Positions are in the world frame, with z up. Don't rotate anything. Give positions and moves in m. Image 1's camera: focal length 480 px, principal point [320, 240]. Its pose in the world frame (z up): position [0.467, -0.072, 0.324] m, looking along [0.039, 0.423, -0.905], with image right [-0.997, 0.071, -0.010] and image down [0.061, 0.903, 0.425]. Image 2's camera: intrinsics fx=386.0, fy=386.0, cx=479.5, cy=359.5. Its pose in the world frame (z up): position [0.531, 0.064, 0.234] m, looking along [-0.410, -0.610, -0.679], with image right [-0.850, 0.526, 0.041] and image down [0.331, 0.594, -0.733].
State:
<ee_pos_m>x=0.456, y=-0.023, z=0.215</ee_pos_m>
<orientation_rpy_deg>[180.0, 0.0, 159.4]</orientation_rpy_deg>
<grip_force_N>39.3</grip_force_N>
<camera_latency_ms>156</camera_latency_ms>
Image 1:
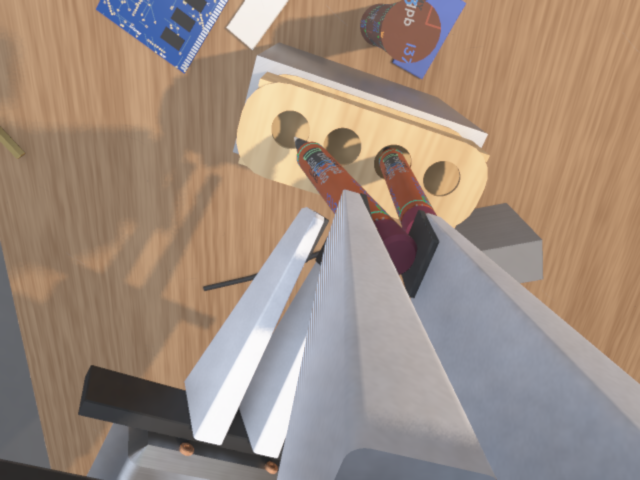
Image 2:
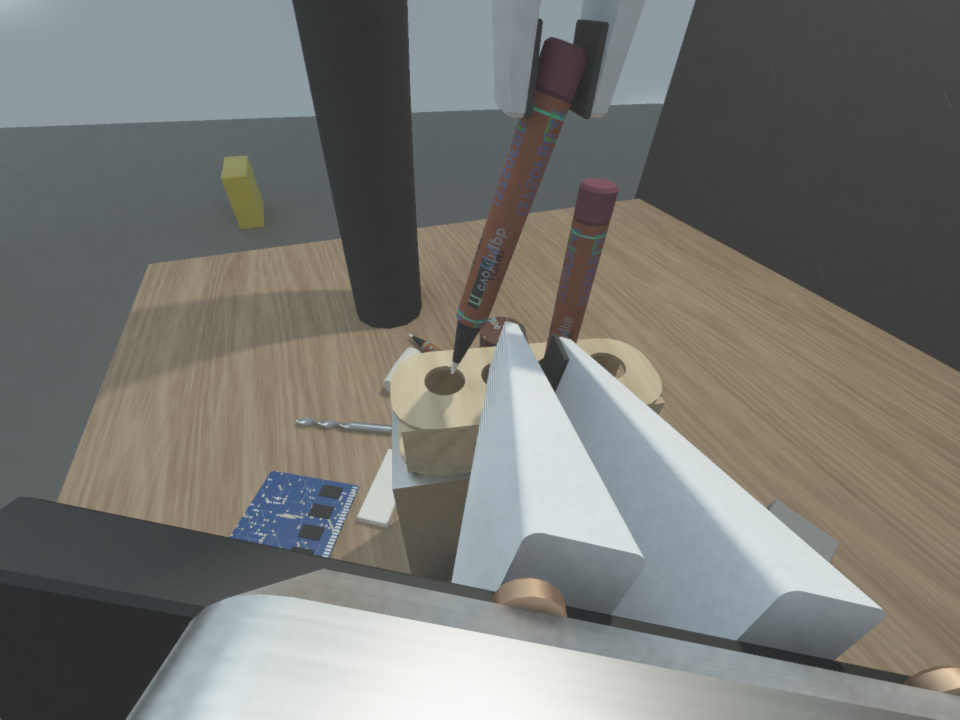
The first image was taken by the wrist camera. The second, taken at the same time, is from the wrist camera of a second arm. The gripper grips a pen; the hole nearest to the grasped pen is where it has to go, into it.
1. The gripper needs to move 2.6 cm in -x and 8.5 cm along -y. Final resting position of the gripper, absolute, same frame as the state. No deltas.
x=0.430, y=-0.108, z=0.215
